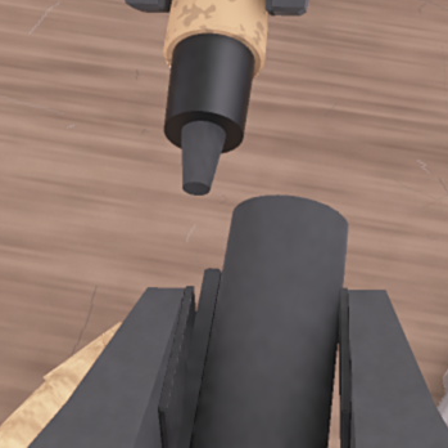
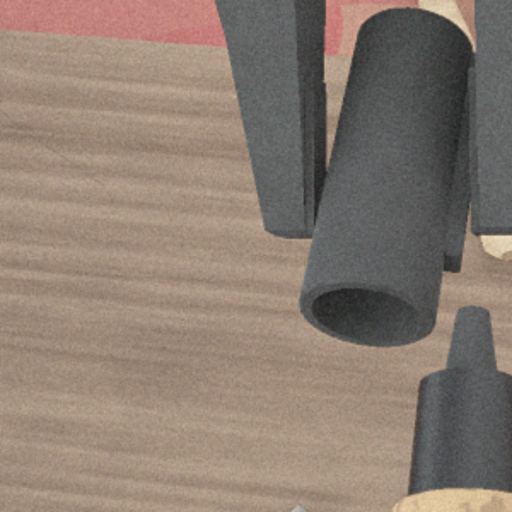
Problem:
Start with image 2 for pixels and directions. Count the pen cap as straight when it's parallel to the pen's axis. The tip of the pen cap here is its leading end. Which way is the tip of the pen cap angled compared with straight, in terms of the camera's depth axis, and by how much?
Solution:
Toward the camera, 3°
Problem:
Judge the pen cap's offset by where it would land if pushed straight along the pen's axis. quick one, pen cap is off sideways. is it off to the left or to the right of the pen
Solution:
to the left
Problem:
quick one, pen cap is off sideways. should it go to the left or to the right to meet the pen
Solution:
to the right
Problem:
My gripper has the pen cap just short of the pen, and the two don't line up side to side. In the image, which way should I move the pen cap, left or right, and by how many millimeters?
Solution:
Right, 13.6 mm
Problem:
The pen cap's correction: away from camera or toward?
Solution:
Toward the camera.
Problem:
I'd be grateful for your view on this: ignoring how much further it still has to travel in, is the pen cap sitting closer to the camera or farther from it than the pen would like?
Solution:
farther
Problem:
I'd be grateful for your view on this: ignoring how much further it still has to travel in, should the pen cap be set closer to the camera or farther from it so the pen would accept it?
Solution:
closer
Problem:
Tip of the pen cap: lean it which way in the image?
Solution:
Right
